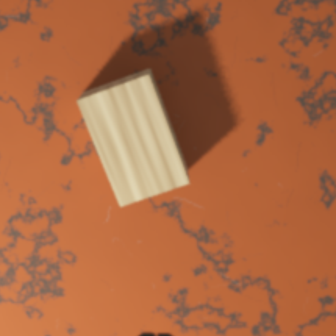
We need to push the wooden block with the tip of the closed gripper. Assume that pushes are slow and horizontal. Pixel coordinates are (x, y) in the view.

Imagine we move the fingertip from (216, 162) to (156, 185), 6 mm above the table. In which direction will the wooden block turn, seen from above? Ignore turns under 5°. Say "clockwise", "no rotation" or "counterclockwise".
clockwise

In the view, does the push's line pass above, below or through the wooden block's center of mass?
Below it

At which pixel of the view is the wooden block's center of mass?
(135, 137)
